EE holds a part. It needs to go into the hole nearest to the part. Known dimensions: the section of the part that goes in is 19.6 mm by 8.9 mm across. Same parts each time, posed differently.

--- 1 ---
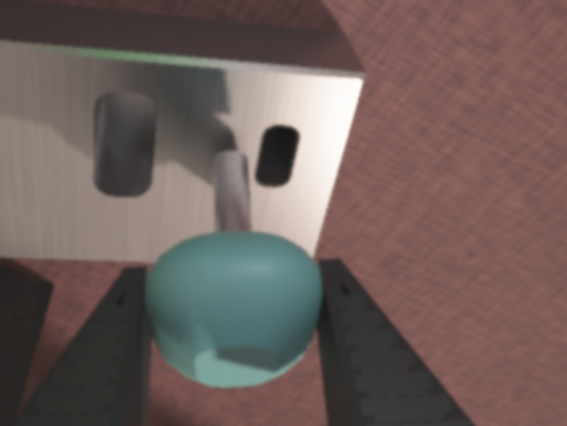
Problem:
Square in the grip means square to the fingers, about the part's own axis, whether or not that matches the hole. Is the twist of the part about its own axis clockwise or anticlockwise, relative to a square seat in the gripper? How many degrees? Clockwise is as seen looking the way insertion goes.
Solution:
0°
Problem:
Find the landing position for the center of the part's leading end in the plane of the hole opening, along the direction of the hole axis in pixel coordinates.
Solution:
(230, 167)

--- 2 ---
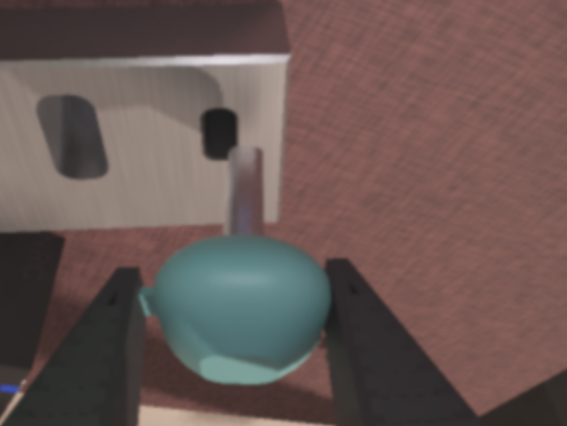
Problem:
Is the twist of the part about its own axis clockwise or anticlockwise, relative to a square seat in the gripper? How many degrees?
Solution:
0°
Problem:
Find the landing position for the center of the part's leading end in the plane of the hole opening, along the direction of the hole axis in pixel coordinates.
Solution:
(244, 131)

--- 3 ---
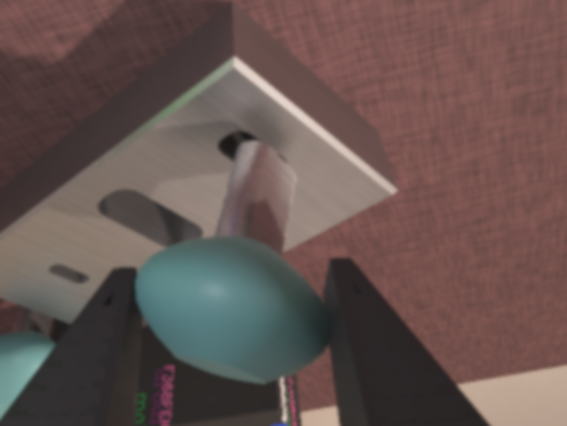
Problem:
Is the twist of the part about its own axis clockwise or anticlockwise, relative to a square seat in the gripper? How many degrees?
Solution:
Anticlockwise, 33°
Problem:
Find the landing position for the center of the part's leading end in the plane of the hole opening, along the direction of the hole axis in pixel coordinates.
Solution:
(266, 145)

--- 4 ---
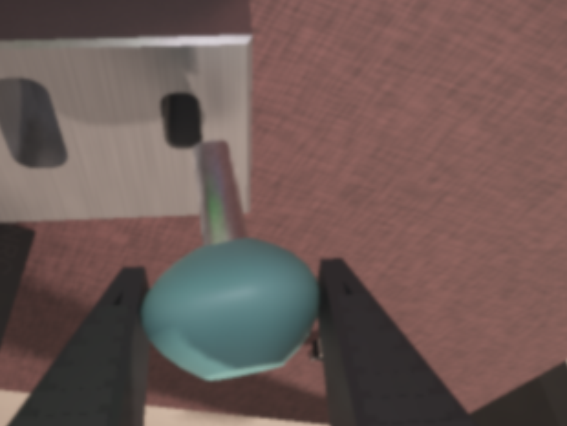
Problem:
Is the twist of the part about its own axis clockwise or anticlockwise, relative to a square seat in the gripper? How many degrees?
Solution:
Anticlockwise, 8°
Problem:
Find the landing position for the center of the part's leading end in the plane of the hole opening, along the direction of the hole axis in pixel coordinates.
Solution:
(214, 121)

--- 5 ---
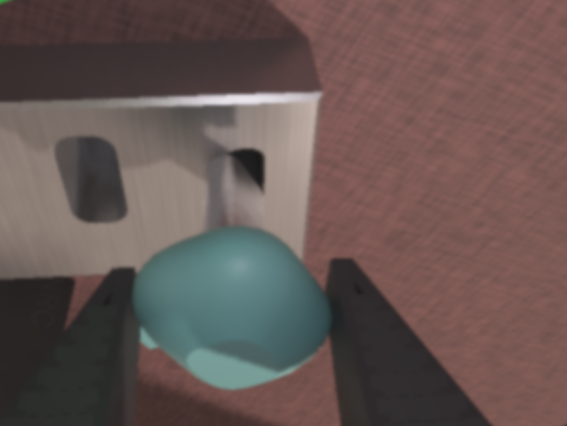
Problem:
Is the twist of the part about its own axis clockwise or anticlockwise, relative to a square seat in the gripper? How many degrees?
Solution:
Anticlockwise, 28°
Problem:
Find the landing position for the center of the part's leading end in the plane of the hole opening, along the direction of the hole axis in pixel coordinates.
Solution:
(234, 177)

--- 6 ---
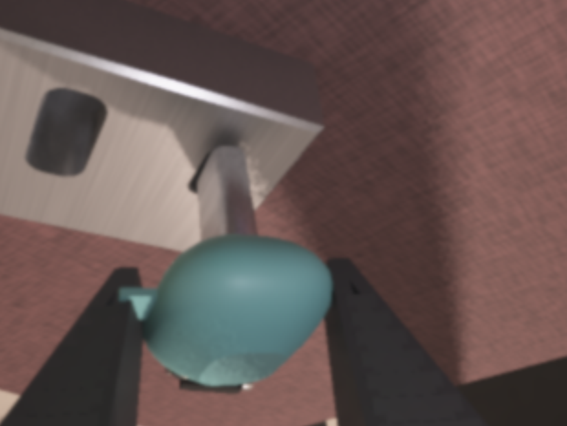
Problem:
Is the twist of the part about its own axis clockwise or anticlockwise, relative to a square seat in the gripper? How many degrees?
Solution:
Clockwise, 19°
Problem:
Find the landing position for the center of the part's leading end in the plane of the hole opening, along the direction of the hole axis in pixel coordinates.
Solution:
(220, 160)

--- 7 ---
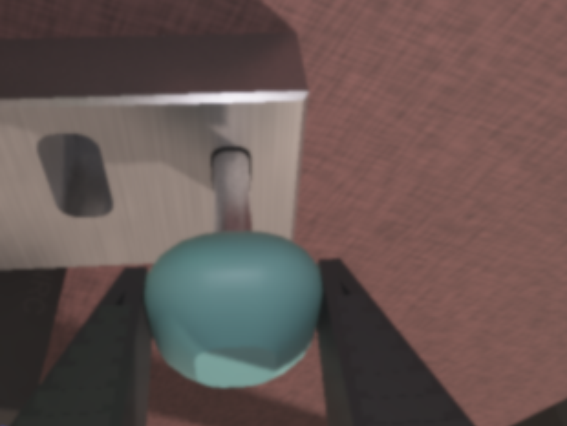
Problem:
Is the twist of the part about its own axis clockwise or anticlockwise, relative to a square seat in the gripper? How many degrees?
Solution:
0°
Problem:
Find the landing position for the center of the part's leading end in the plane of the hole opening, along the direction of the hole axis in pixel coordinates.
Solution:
(231, 173)

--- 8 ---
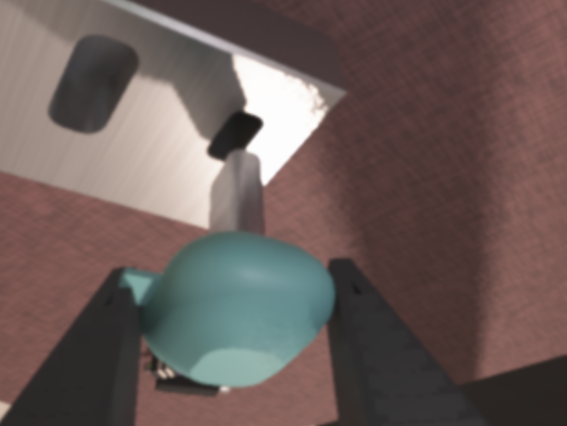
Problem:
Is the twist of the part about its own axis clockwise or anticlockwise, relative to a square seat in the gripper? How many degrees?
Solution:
Clockwise, 23°
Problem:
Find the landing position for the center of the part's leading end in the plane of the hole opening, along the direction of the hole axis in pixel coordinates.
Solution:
(234, 144)
